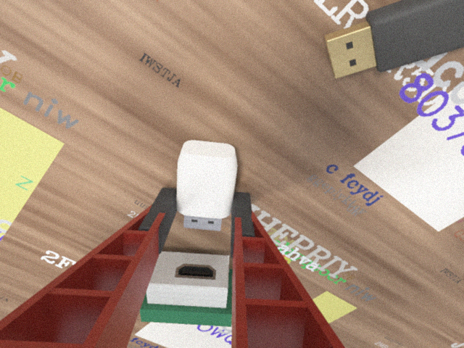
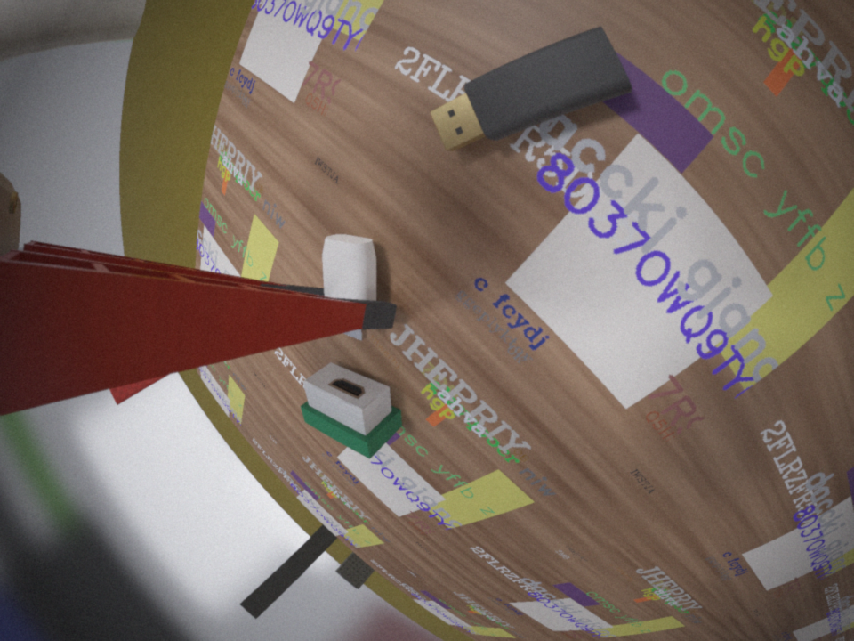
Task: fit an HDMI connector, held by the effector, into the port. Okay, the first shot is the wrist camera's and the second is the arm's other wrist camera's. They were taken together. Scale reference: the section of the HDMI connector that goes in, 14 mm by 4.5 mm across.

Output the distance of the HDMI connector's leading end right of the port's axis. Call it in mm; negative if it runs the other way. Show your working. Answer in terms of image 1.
Tip at (202, 225), port at (195, 271)
Gap along the axis ≈ 23.5 mm
Pushed straight in, it lands at (201, 263)
Its miss has a component of 5.4 px right
Scale that way ≈ 2.4 px/mm
Offset = 5.4 / 2.4 = 2.3 mm
Answer: 2.3
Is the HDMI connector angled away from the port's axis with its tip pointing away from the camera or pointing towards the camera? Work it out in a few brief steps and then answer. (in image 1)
Tip at (202, 225)
30 mm back along its center line: (207, 162)
If it were straight, that would be at (204, 164)
The difference has a component of 2.2 px away from the camera
At about 1.82 px/mm, that's 2.2 / 1.82 = 1.2 mm
Its tail end leans asin(1.2 / 30) = 2° that way, so its tip points towards the camera
Answer: Towards
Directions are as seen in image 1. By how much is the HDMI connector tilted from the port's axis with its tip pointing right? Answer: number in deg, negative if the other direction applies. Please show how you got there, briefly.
Tip at (202, 225)
30 mm back along its center line: (207, 162)
If it were straight, that would be at (204, 164)
The difference has a component of 3.7 px right
At about 2.96 px/mm, that's 3.7 / 2.96 = 1.2 mm
Its tail end leans asin(1.2 / 30) = 2° that way, so its tip points left
Answer: -2
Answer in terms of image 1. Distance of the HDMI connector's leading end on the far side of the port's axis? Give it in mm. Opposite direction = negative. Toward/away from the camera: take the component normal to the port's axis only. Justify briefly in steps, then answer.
Image 1: tip at (202, 225), port at (195, 271)
Image 2: tip at (351, 333), port at (347, 387)
Let g be the gap along the axis, d the offset away from image 1's camera, and s the offset to the right in image 1
s ≈ 2.3 mm
In image 1 it looks 17.1 mm out along the axis: 0.6 g + 0.8 d - 0.01 s = 17.1
In image 2 it looks 4.3 mm across the axis (right is positive): 0.68 d + 0.73 s = 4.3
Solving: g = 23.4 mm, d = 3.9 mm
Answer: 3.9
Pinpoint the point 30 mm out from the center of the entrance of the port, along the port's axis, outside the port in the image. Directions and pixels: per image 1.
(196, 221)
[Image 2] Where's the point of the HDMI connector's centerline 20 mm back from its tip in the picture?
(349, 282)
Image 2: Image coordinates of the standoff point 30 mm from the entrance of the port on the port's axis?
(338, 320)
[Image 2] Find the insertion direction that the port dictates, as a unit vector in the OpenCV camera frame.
[0.00, 0.90, 0.45]
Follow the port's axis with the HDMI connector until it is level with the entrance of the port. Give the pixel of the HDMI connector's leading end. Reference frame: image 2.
(358, 383)
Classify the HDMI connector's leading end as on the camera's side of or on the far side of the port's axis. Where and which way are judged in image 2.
Far side
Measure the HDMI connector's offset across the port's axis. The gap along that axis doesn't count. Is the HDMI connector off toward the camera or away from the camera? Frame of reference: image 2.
away from the camera
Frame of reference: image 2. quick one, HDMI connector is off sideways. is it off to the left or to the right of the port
to the right
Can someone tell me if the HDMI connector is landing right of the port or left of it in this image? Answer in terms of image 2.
It's landing right of it.
